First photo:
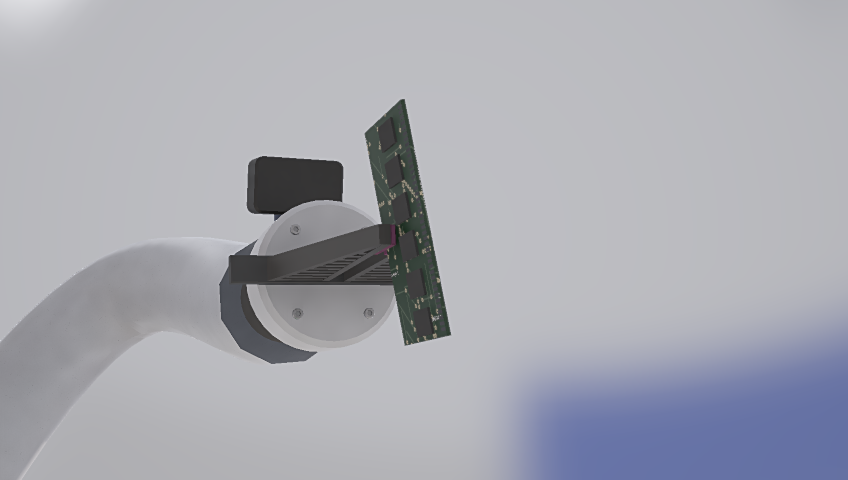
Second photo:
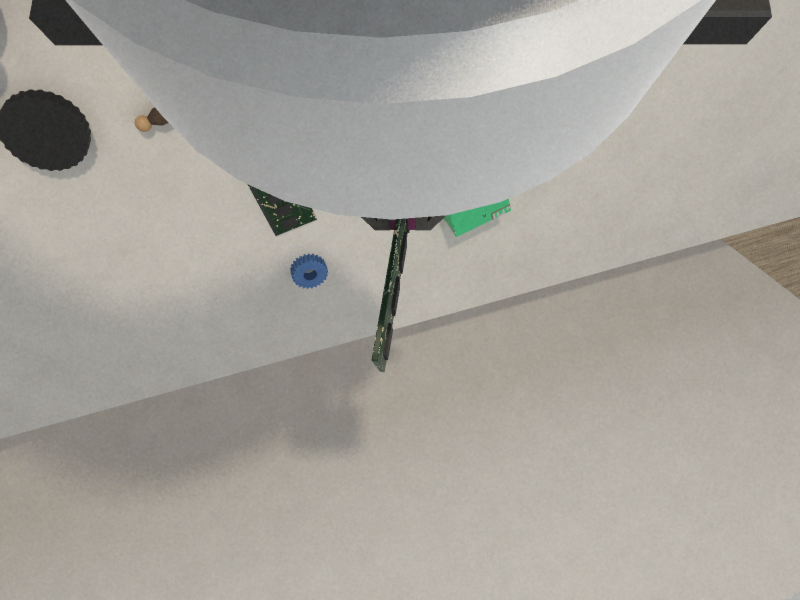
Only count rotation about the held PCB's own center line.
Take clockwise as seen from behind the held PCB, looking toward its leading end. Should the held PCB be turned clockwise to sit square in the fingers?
No
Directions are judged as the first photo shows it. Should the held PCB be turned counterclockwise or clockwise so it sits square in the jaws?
Clockwise
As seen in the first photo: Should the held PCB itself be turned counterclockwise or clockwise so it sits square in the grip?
Clockwise
